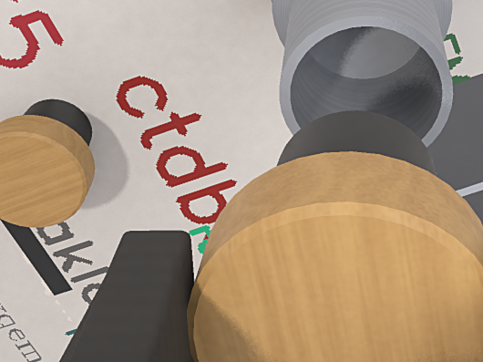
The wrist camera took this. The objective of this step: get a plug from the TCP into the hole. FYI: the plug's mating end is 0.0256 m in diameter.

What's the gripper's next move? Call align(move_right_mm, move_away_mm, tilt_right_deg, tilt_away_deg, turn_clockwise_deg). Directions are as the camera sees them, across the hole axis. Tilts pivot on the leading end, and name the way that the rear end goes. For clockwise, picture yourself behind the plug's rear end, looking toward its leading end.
align(2.1, 0.1, 3, 1, 0)
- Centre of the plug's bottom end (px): (356, 181)
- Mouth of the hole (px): (366, 96)
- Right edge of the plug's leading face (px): (435, 180)
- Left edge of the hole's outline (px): (290, 98)
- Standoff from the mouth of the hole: 26.7 mm
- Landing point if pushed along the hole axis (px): (354, 96)
